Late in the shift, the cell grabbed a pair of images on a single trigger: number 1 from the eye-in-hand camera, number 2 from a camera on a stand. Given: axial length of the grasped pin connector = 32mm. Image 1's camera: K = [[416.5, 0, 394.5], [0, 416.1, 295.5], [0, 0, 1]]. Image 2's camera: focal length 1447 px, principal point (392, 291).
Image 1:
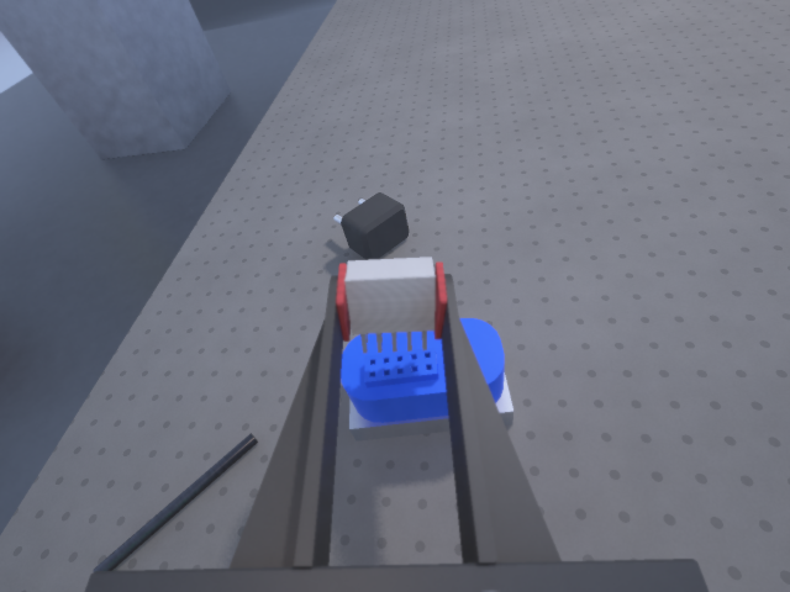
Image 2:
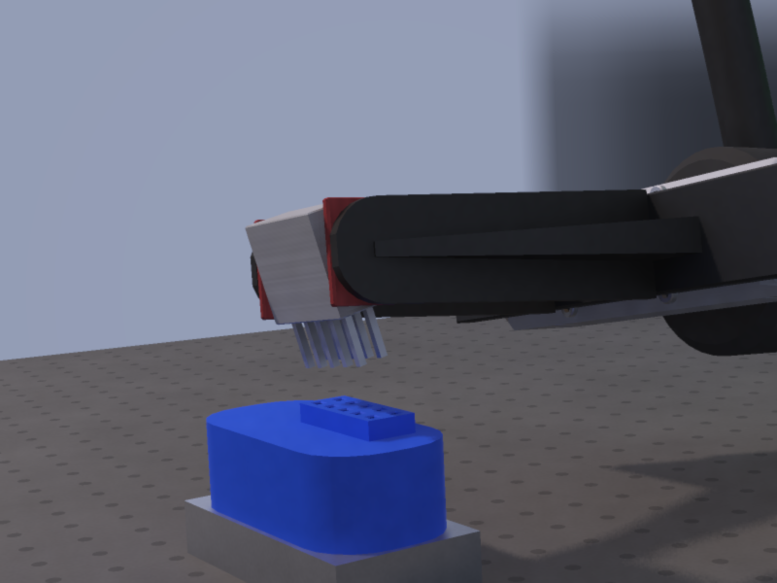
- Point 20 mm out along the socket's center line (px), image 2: (350, 310)
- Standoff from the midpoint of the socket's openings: 0.97 cm
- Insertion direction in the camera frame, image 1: [0.18, 0.65, 0.74]
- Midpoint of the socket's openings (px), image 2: (355, 407)
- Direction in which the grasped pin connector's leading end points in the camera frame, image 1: [0.05, 0.81, 0.59]
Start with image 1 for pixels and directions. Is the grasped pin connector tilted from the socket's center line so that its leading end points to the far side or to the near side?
Near side
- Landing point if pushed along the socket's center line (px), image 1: (399, 360)
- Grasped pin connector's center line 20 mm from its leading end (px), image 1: (391, 298)
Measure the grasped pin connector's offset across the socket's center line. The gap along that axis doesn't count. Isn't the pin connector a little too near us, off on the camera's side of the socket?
No
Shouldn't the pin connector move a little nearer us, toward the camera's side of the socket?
Yes
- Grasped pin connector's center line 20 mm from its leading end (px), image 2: (315, 267)
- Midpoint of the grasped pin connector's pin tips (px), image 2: (345, 362)
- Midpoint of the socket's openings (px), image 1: (400, 364)
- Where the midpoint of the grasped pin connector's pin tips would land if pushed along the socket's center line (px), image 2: (348, 409)
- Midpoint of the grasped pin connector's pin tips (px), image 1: (394, 345)
